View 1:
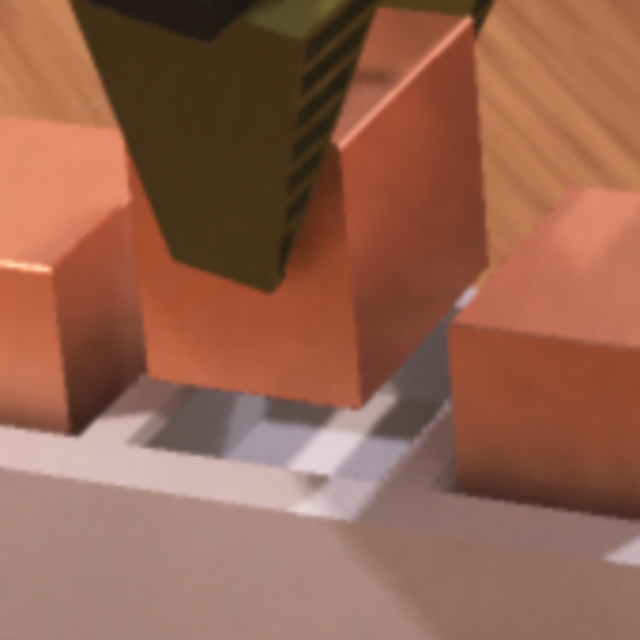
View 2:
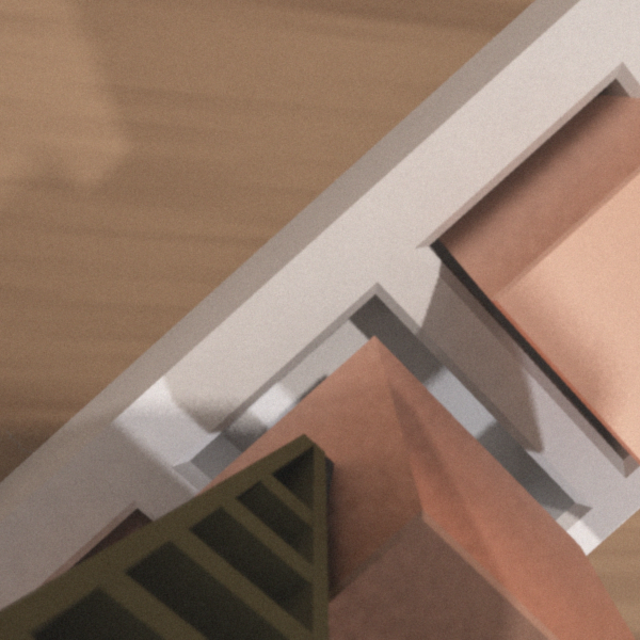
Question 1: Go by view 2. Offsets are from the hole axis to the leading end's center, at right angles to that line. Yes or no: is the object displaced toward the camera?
Yes
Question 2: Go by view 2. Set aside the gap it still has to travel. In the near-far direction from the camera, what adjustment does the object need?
Move it farther from the camera.
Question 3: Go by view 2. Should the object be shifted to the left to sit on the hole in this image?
No
